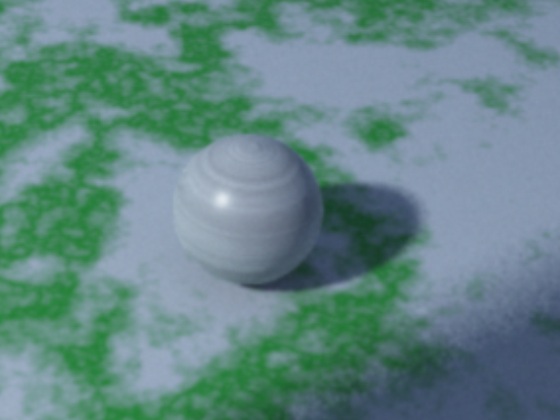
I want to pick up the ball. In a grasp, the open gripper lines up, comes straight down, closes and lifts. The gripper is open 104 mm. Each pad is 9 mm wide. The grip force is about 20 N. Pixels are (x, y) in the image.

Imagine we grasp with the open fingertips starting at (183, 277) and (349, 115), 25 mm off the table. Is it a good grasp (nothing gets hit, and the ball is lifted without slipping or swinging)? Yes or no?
Yes
